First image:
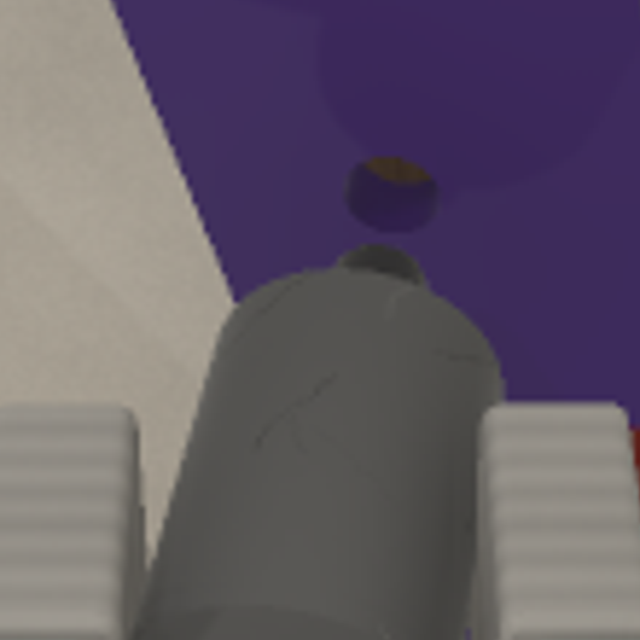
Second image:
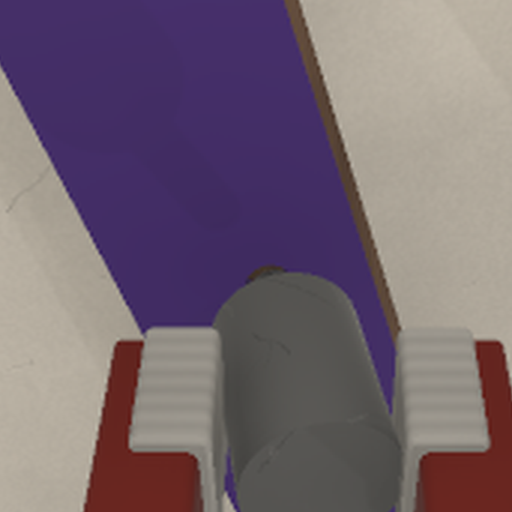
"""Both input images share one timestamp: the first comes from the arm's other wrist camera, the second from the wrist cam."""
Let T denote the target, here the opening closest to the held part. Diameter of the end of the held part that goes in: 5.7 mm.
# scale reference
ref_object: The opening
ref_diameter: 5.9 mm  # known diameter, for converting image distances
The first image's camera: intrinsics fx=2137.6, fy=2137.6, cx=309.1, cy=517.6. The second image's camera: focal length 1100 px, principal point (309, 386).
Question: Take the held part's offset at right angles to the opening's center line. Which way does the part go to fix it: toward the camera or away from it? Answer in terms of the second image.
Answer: Away from the camera, 2.7 mm.
